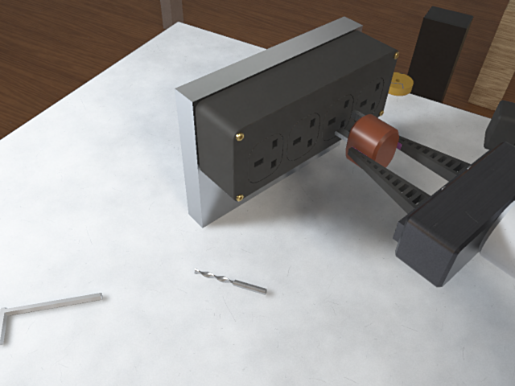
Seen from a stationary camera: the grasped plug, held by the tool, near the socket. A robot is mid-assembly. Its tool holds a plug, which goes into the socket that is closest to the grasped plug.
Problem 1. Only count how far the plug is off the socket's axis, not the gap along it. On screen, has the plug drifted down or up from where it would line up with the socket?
Down
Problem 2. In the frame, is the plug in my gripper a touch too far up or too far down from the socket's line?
down
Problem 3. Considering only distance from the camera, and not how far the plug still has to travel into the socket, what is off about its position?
It is too close to the camera
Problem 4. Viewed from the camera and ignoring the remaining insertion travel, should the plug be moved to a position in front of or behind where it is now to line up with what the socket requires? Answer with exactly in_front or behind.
behind
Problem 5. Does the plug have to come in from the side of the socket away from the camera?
No
